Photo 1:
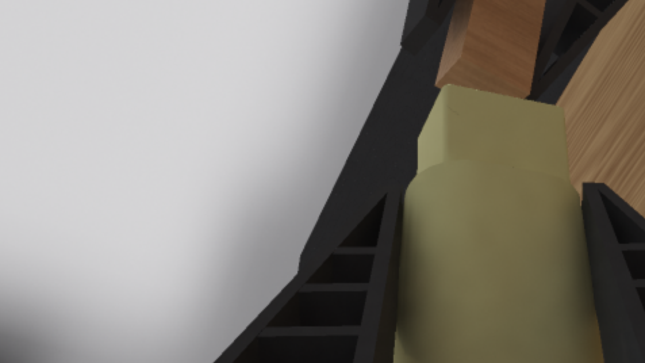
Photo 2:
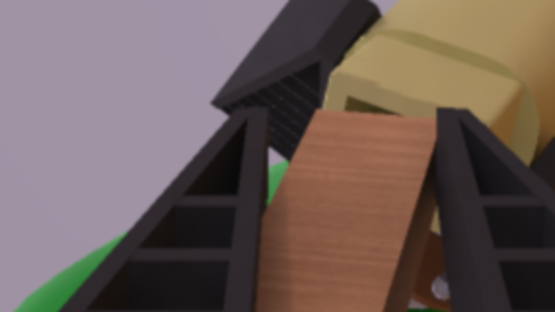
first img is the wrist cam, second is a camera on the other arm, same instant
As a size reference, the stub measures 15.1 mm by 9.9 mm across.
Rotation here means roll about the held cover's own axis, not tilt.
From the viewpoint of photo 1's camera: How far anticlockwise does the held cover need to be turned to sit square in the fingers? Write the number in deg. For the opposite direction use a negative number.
18.5
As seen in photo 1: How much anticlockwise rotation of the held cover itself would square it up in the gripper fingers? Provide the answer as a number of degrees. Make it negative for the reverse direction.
18.5
